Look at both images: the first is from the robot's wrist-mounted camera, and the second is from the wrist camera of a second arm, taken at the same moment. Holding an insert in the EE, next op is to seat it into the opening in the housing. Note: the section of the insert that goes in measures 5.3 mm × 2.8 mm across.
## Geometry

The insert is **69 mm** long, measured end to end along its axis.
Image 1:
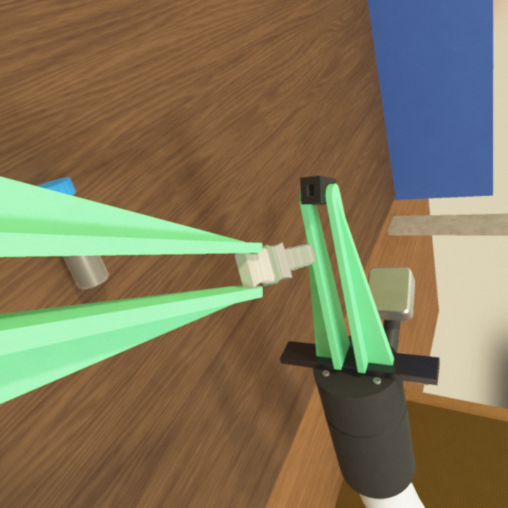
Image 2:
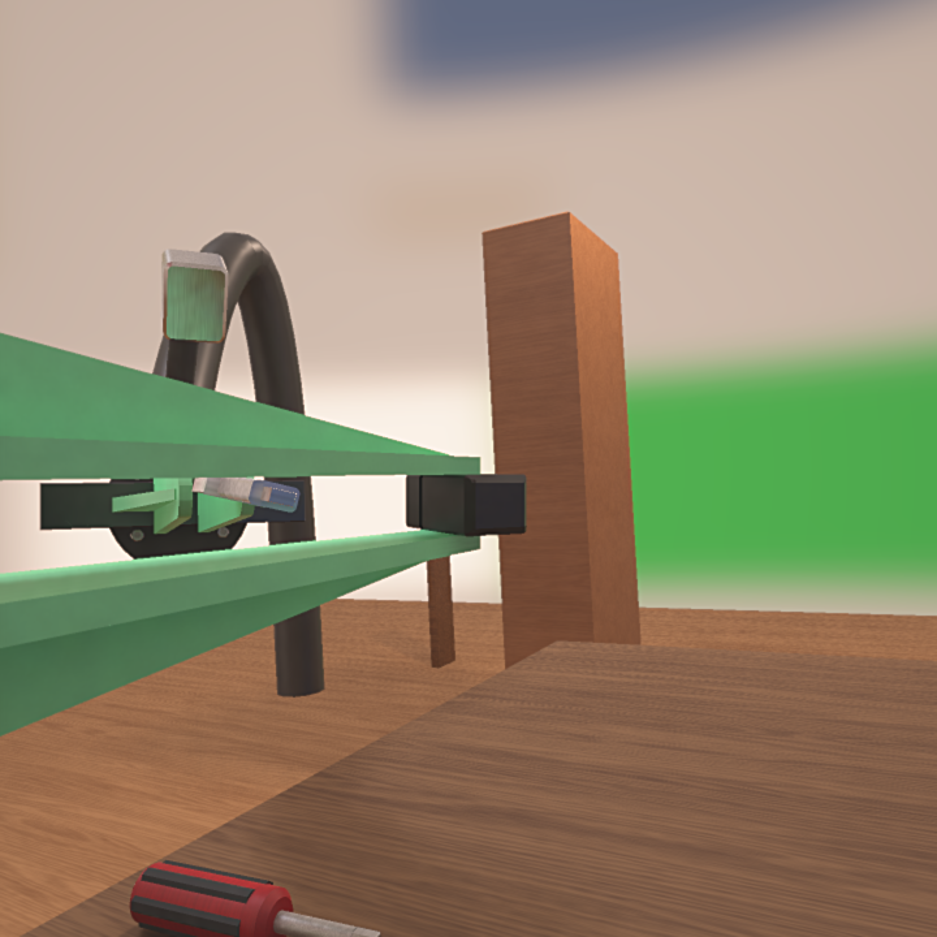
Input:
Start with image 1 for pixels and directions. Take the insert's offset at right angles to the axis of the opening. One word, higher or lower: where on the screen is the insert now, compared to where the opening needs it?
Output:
lower
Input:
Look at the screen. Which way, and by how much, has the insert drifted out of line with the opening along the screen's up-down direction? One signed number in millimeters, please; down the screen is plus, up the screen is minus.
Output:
+32.1 mm
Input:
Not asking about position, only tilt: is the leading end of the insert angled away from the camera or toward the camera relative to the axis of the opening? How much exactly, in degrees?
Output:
away, 1°
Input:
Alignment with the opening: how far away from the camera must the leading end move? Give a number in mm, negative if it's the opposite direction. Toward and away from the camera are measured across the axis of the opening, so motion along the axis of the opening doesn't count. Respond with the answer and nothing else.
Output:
0.3
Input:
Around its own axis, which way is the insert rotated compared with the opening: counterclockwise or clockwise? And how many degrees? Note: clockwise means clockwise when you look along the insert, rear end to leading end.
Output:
counterclockwise, 14°
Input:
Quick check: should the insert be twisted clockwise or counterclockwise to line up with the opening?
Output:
clockwise
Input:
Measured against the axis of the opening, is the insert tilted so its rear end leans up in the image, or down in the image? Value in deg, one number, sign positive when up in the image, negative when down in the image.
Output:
0
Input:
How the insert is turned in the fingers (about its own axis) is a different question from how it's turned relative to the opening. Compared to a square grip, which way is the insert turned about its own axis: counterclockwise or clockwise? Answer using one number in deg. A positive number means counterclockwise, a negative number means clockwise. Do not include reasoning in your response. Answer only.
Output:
14
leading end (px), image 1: [312, 253]
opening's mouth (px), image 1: [310, 190]
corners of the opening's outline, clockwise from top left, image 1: [307, 184], [313, 183], [314, 195], [307, 196]
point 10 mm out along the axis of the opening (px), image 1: [303, 189]
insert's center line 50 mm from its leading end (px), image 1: [268, 264]
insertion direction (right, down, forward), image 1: [0.49, -0.10, 0.86]
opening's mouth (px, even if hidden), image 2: [433, 499]
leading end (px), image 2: [282, 497]
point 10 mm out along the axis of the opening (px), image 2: [413, 498]
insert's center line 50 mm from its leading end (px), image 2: [227, 487]
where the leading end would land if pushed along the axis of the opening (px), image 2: [288, 498]
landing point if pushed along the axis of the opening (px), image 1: [315, 252]
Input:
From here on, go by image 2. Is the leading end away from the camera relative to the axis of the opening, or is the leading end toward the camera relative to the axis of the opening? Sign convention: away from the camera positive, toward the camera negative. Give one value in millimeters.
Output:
-32.0
